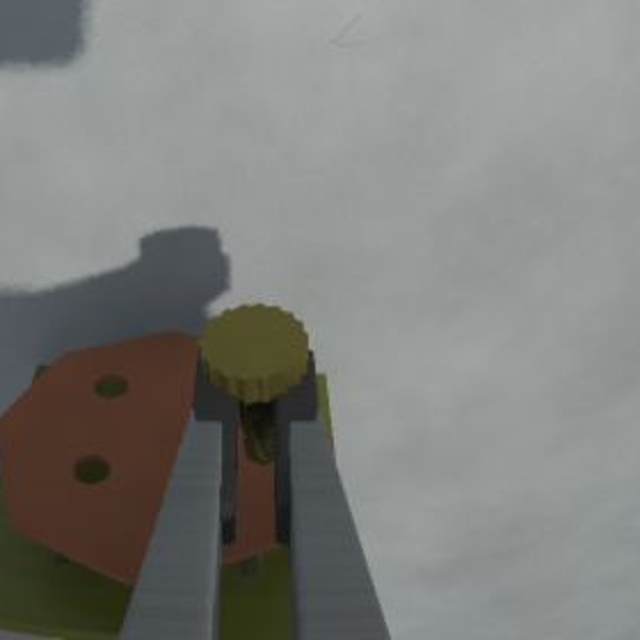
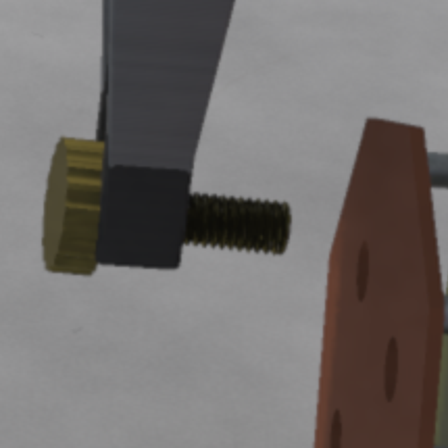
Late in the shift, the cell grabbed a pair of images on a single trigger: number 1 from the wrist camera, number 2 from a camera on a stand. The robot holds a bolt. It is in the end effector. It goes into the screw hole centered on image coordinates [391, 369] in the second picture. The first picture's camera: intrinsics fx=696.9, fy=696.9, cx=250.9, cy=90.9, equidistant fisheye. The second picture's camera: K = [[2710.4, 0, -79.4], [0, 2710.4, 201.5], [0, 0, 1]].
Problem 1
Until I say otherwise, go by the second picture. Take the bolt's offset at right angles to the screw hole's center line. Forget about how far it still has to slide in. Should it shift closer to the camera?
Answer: Yes
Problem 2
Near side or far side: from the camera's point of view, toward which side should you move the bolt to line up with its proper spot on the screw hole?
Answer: Near side
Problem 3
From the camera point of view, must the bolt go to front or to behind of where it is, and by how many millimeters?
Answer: To front, 32.5 mm
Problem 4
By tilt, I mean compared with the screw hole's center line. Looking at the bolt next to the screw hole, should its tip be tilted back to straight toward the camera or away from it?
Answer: Its tip should be tilted back toward the camera.
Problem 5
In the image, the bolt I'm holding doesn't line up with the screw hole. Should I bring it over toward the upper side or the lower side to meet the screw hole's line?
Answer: lower
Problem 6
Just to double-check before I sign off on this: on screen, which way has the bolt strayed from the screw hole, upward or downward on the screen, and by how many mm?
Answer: Upward, 18.1 mm
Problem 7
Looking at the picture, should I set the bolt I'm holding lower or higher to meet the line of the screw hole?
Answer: lower
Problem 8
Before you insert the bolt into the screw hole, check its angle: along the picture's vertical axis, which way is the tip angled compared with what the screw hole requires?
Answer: Down
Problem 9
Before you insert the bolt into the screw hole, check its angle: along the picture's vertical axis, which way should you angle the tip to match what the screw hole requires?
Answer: Up
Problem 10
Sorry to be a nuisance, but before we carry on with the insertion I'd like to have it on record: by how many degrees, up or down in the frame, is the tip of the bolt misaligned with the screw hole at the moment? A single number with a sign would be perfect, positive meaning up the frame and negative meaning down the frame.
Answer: -2°
